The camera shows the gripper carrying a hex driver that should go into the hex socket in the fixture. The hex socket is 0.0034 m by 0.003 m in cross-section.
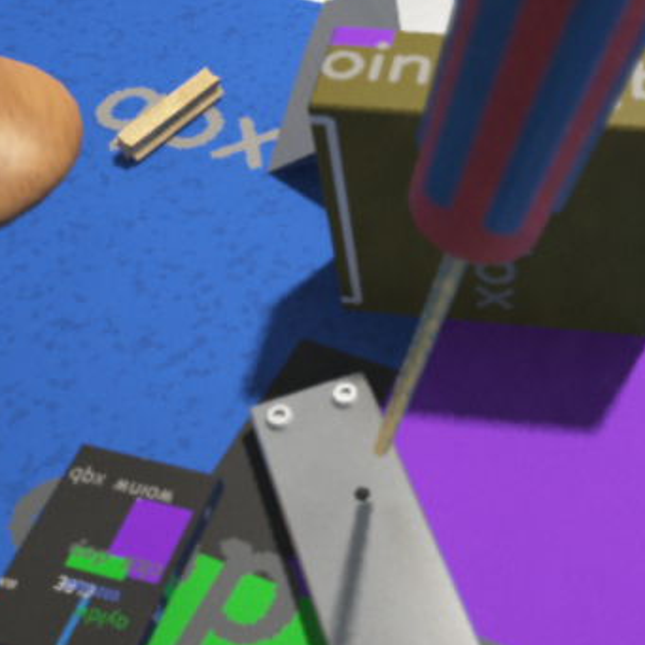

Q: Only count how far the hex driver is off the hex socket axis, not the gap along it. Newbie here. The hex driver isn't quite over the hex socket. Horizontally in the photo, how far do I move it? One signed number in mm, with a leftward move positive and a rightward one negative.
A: +4.8 mm

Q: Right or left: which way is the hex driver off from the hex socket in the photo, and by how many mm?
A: Right, 4.8 mm

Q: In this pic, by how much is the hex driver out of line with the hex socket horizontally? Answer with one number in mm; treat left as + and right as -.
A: -4.8 mm

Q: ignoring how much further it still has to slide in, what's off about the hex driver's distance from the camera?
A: it's too far

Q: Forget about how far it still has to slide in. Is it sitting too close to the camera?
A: No

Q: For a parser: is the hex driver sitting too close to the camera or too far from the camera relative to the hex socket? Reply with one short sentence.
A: It is too far from the camera.

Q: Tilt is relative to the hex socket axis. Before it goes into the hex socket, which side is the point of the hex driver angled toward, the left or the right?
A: It's angled toward the left.

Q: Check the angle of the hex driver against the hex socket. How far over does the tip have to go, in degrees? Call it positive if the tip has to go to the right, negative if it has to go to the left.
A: +12°

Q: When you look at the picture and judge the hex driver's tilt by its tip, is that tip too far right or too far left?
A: The tip is too far left.

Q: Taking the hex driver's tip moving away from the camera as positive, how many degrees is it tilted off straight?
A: 12°

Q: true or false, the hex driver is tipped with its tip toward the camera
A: false
